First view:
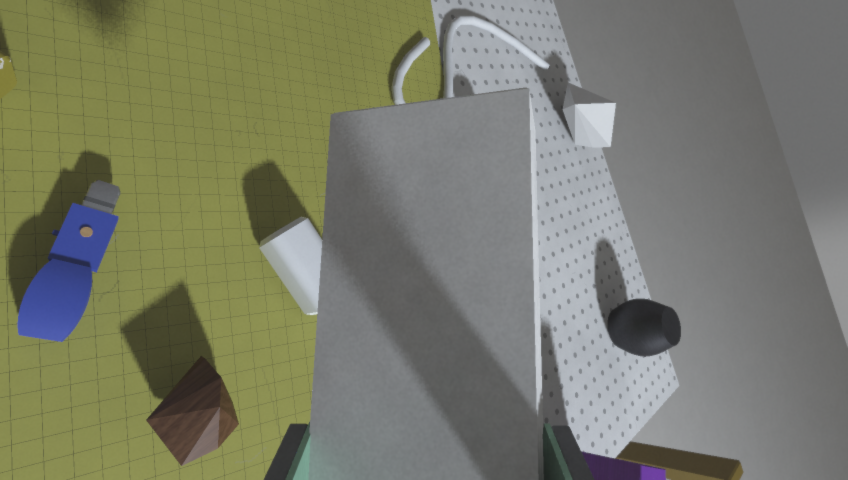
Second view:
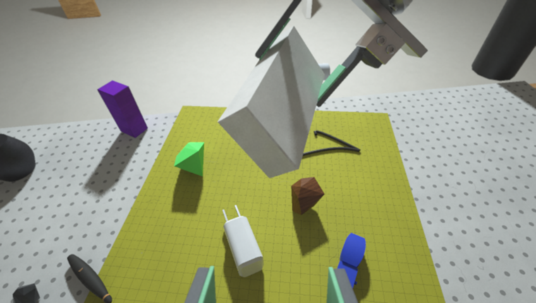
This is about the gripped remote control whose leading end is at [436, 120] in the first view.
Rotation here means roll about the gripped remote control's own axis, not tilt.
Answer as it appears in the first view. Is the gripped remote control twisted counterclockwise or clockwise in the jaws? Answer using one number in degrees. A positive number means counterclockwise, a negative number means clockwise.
17

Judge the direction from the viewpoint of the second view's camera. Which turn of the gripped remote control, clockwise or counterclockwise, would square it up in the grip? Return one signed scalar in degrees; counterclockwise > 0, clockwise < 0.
17
